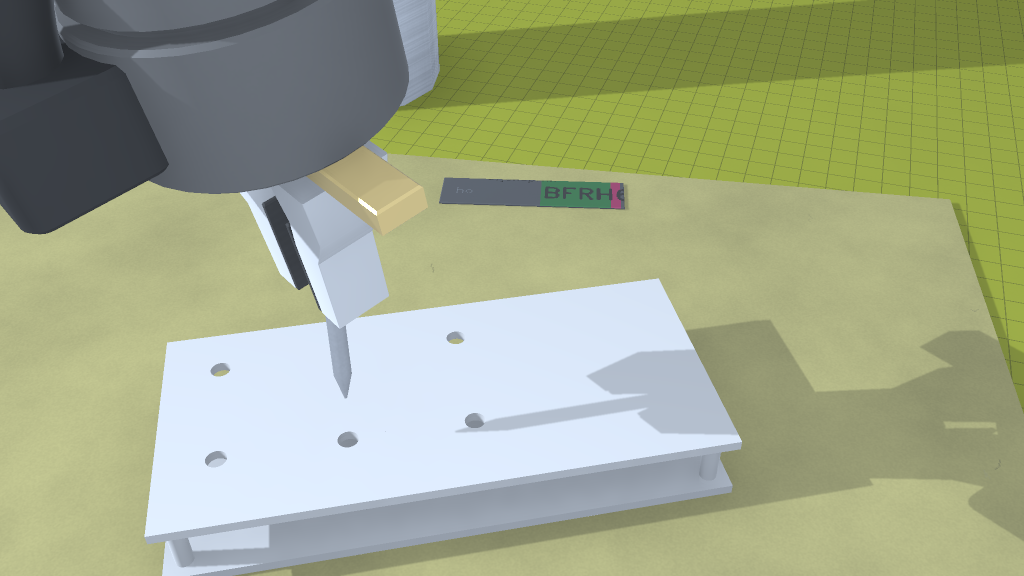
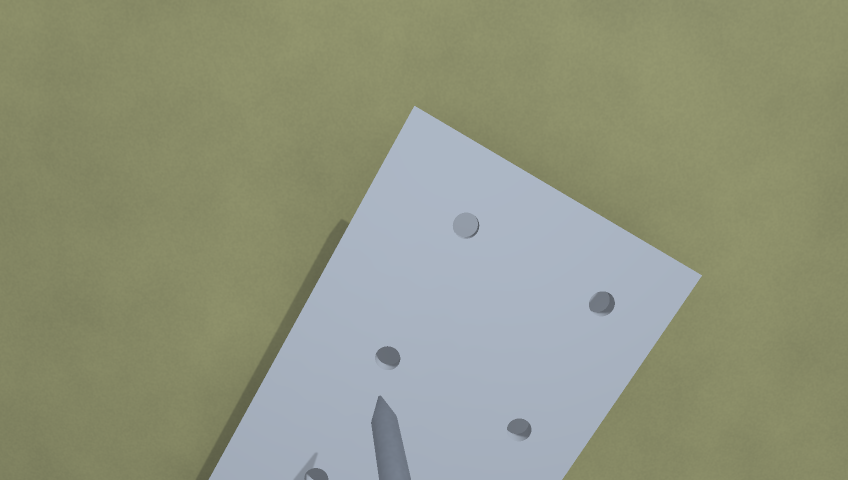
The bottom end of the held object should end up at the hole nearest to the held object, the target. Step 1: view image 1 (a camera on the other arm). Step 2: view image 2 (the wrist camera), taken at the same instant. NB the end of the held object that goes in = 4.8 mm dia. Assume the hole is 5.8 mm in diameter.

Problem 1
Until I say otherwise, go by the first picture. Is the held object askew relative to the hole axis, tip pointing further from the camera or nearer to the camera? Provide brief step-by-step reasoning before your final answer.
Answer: Tip at (345, 397)
20 mm back along its center line: (336, 330)
If it were straight, that would be at (336, 341)
The difference has a component of 13.6 px further from the camera
At about 2.58 px/mm, that's 13.6 / 2.58 = 5.3 mm
Its rear end leans asin(5.3 / 20) = 15° that way, so its tip points nearer to the camera
Answer: nearer

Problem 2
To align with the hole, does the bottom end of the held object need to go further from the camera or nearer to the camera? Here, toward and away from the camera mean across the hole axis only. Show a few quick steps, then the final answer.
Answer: The first picture: tip at (345, 397), hole at (348, 439)
The second picture: tip at (379, 397), hole at (387, 358)
Let g be the gap along the axis, d the offset away from the first picture's camera, and s the offset to the right in the first picture
s ≈ 1.2 mm
In the first picture it looks 10.9 mm out along the axis: 0.68 g + 0.73 d = 10.9
In the second picture it looks 0.3 mm across the axis (right is positive): 0.97 d - 0.23 s = 0.3
Solving: g = 15.4 mm, d = 0.6 mm
Answer: nearer

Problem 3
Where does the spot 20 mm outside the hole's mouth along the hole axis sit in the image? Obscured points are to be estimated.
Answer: (339, 387)

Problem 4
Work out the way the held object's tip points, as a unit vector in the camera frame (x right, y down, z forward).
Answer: [0.05, 0.91, 0.40]

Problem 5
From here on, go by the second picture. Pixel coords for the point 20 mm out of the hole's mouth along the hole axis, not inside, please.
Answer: (376, 403)

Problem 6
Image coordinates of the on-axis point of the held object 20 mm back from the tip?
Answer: (394, 477)

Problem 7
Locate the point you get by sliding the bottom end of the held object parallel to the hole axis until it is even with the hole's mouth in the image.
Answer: (387, 363)

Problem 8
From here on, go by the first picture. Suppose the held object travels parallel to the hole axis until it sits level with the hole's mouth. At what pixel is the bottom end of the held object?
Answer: (352, 437)

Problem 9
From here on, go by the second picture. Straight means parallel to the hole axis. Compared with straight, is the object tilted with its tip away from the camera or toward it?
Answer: It's tilted with its tip toward the camera.

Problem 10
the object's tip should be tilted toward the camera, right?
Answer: no
